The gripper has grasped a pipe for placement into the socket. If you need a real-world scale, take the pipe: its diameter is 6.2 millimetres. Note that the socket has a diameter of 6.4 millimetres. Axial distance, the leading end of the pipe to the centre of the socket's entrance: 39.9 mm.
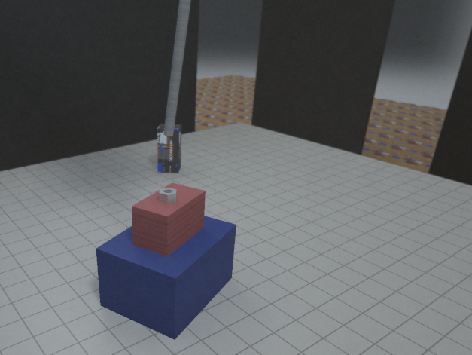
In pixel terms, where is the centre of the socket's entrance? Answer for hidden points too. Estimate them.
(167, 191)
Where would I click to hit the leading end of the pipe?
(168, 134)
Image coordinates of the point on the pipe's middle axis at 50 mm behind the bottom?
(178, 54)
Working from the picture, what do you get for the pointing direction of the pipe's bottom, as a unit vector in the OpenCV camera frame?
[-0.10, 0.83, 0.56]
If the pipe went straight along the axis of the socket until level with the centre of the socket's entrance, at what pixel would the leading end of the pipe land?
(167, 191)
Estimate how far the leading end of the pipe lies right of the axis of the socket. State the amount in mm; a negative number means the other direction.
0.0
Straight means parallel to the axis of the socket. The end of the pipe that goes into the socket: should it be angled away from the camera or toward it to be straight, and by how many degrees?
Toward the camera, 6.7°
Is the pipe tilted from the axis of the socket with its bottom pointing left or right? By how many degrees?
Left, 6.5°
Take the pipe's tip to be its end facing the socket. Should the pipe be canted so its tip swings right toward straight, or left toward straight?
Right
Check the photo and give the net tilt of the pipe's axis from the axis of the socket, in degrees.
9.3°
